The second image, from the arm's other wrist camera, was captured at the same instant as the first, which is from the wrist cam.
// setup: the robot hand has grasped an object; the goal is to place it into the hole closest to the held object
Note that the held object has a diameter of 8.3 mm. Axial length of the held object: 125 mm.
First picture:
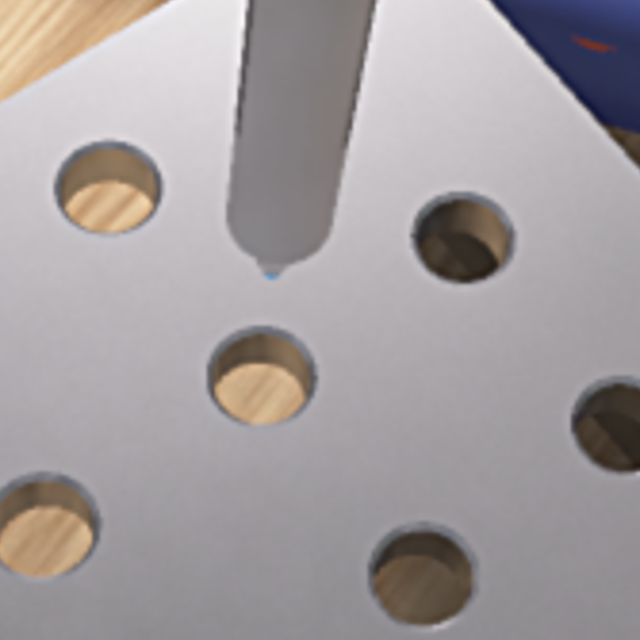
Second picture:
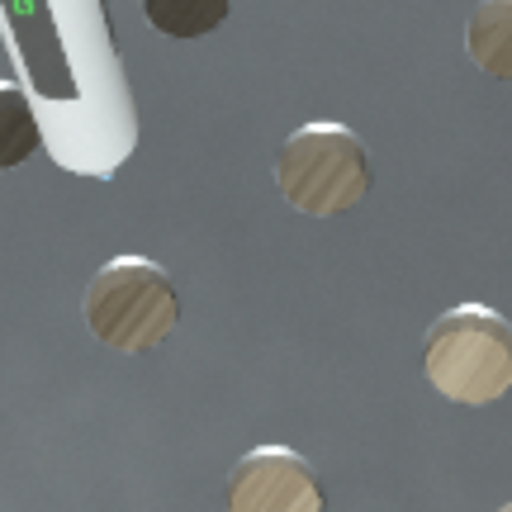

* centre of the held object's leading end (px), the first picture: (270, 275)
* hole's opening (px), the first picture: (261, 376)
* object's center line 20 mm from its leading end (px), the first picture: (286, 172)
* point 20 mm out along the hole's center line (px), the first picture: (270, 286)
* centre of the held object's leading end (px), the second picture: (106, 175)
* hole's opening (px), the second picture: (131, 305)
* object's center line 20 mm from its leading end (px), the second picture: (78, 93)
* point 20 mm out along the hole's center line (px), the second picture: (112, 253)
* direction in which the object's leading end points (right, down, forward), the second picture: [0.17, 0.35, 0.92]
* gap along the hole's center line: 31 mm
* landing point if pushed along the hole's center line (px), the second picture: (136, 266)
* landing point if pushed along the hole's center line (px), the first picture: (257, 417)
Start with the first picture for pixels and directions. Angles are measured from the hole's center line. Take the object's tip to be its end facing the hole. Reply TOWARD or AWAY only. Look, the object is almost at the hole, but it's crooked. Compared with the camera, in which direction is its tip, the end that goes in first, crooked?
AWAY
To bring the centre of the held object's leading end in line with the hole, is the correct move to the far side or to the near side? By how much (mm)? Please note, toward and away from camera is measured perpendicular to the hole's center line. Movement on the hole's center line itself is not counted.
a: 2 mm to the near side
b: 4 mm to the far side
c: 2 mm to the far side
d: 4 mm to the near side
b
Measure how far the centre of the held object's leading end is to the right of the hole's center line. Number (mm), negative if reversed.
0
